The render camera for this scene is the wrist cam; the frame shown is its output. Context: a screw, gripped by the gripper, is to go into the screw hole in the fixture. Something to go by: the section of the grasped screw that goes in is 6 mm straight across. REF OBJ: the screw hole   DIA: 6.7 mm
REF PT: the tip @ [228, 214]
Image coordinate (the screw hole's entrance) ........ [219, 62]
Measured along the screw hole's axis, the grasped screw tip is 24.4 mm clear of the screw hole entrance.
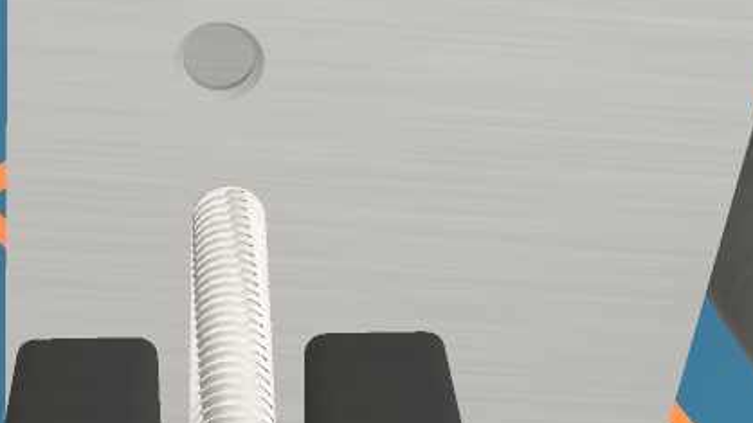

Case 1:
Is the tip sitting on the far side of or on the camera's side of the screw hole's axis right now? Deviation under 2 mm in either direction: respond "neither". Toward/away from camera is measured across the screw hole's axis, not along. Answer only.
neither
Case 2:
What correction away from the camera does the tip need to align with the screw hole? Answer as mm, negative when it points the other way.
-0.7
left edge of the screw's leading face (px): [192, 214]
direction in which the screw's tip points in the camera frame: [-0.03, -0.58, 0.81]
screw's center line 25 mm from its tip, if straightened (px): [232, 410]
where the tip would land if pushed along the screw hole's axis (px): [225, 69]
